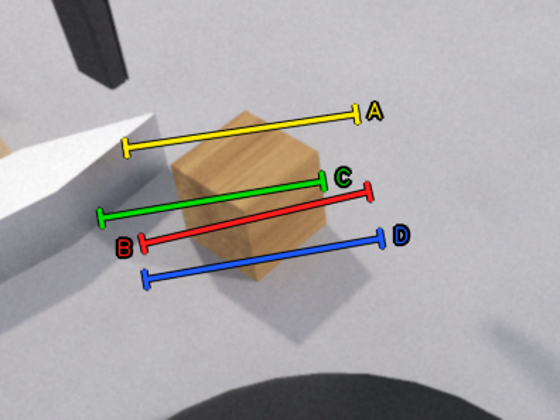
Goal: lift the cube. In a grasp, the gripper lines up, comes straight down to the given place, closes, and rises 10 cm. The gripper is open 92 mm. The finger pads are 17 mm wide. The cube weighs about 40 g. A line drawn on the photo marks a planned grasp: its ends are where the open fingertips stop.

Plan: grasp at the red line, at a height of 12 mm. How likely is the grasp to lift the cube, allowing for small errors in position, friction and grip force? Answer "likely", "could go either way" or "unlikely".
likely
